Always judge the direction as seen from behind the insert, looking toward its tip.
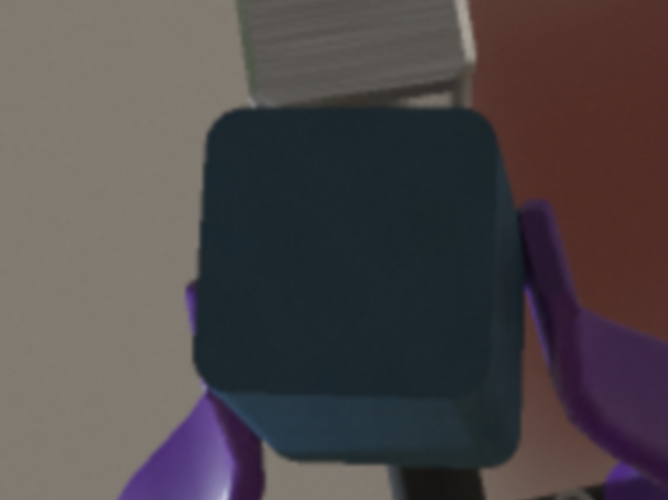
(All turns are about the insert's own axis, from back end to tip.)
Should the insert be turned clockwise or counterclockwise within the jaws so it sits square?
clockwise
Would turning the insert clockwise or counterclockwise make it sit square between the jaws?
clockwise
